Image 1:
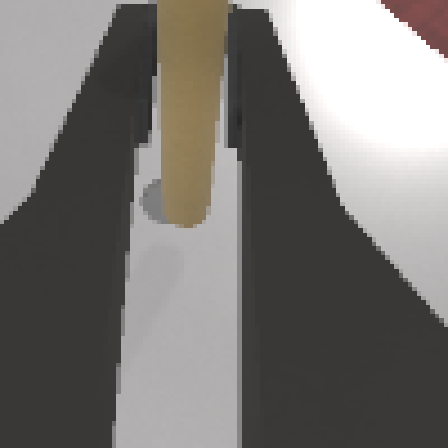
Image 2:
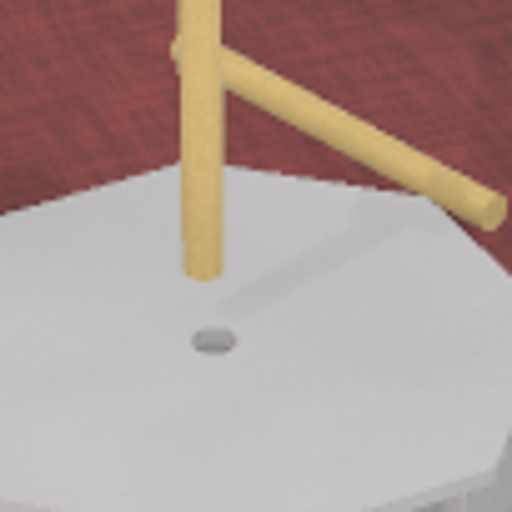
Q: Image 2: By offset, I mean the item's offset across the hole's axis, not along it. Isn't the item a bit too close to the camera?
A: No
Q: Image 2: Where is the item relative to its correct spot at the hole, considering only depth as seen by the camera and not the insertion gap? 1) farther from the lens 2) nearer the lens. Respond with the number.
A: 1
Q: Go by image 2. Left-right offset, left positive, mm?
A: 1 mm
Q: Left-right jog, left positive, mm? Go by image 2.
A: -1 mm
